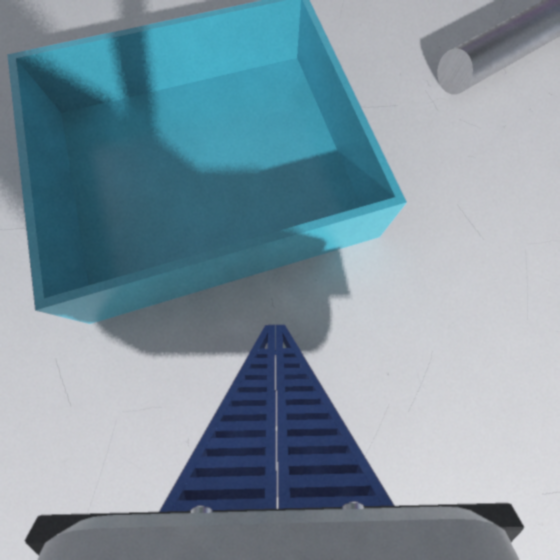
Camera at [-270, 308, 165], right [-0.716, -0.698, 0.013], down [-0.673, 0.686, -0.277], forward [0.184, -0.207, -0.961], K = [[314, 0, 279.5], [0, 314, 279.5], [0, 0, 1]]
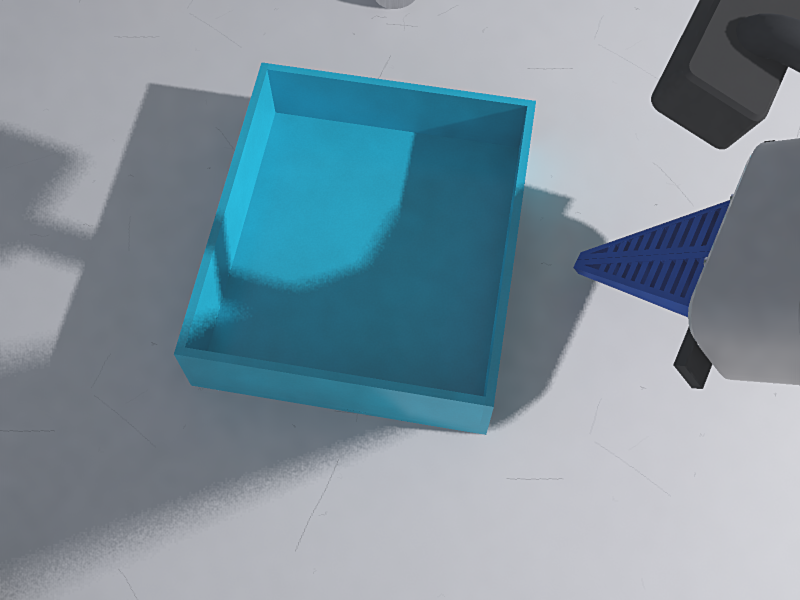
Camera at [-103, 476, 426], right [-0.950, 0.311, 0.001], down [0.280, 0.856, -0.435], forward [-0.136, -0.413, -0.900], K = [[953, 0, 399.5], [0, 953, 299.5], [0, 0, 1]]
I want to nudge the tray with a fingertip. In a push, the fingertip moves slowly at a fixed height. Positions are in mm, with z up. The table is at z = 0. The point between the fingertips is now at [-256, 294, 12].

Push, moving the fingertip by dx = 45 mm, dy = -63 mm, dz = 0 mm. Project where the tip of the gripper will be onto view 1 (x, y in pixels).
[297, 190]

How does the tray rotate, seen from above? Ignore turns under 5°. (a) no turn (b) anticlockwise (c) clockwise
b

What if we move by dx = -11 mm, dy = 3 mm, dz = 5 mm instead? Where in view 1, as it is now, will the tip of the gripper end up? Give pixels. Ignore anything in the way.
[288, 348]

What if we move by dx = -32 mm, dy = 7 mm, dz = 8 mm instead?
[315, 388]
